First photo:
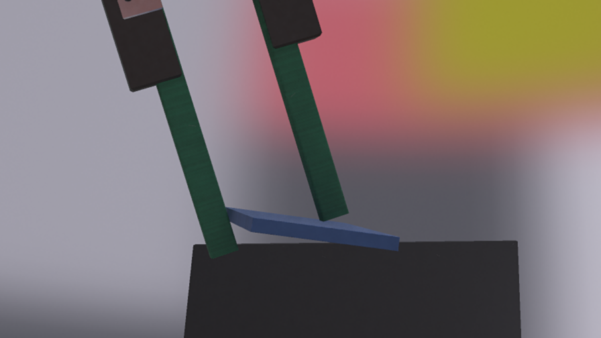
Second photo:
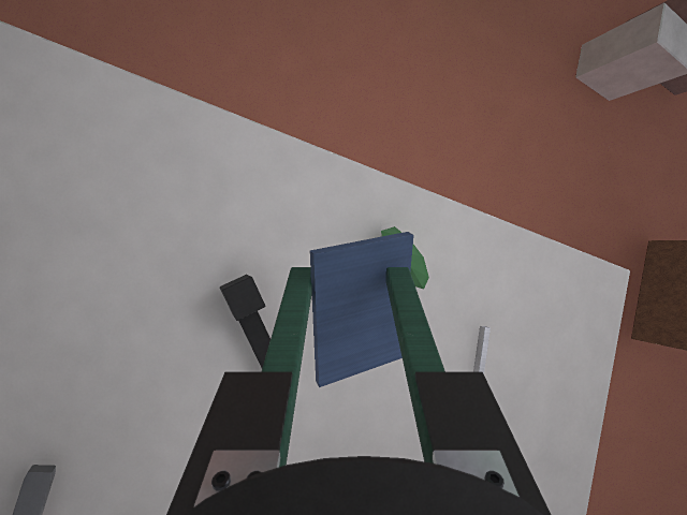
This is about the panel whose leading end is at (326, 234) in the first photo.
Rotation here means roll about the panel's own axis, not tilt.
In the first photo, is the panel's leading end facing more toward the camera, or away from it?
toward
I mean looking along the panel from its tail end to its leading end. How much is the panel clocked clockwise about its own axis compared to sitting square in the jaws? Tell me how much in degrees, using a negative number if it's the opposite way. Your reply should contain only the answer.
-26
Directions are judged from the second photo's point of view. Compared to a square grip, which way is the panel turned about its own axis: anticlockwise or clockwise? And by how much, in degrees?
anticlockwise, 26°
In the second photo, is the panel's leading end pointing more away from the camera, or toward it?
away
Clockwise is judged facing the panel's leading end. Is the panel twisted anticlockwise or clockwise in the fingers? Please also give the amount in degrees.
clockwise, 26°
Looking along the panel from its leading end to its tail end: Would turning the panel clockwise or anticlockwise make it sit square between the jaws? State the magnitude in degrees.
anticlockwise, 26°
